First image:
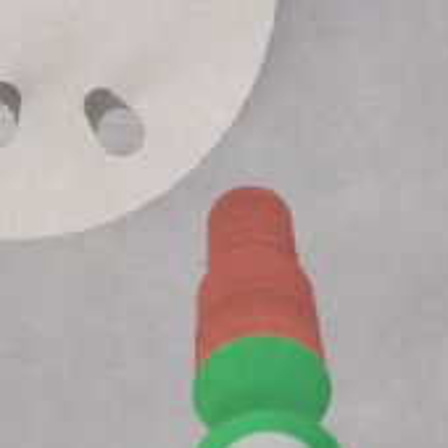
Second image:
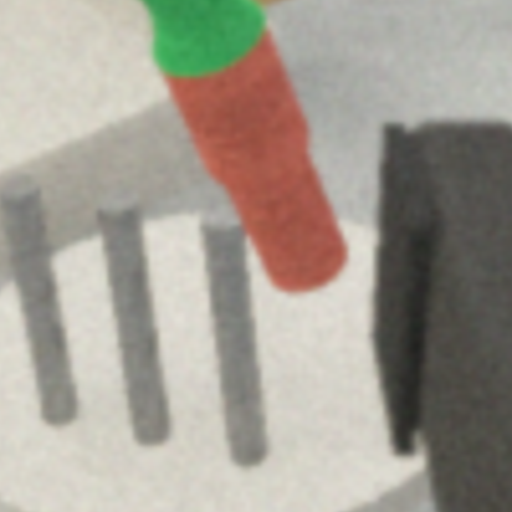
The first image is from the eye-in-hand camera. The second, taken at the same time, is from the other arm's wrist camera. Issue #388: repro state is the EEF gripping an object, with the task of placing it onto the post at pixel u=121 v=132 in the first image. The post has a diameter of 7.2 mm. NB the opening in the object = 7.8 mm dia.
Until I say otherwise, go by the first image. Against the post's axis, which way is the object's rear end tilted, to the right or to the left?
Left
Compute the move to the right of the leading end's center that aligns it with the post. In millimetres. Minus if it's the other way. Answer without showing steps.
-19.3
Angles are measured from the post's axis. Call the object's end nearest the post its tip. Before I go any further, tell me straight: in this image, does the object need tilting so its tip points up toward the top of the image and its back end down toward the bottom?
No
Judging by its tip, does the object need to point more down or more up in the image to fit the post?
down
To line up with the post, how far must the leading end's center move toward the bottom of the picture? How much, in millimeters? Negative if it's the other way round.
-13.9
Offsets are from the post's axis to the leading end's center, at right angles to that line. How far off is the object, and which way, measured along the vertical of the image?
13.9 mm toward the bottom
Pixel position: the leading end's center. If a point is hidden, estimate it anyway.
(249, 223)
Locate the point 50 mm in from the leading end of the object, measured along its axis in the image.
(263, 416)
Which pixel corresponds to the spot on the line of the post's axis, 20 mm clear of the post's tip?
(132, 148)
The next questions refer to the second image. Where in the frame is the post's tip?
(221, 216)
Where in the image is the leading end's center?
(307, 262)
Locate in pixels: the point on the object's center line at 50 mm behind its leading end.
(197, 10)
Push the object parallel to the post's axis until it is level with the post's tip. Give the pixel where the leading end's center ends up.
(309, 278)
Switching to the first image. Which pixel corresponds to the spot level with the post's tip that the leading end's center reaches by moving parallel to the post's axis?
(245, 220)
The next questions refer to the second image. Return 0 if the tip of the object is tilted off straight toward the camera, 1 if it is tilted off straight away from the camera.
1
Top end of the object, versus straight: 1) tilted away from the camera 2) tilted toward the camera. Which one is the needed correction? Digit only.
1
